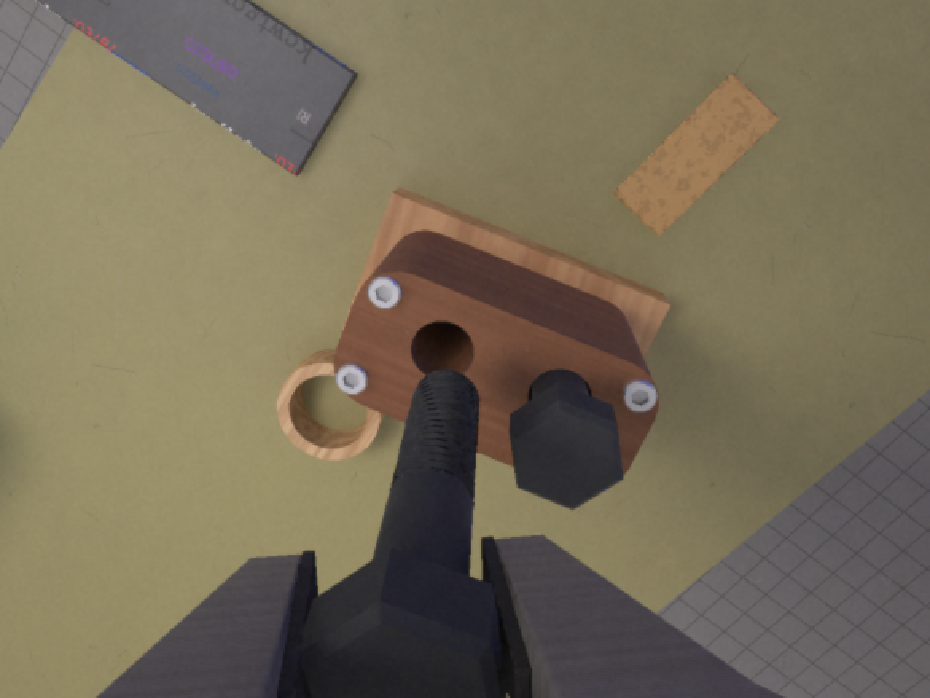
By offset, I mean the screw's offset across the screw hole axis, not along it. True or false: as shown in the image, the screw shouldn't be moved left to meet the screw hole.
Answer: False

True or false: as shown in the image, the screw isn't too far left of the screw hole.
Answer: True

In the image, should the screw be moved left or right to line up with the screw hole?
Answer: Left

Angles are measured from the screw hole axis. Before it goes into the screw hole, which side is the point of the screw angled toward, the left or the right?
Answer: It's angled toward the left.
